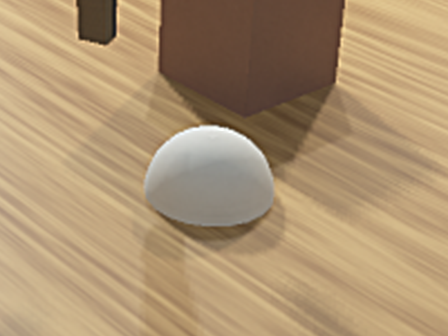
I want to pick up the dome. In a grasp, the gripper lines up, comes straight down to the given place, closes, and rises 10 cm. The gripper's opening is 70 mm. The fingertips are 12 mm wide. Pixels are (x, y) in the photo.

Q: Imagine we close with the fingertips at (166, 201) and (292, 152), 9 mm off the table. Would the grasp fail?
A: No
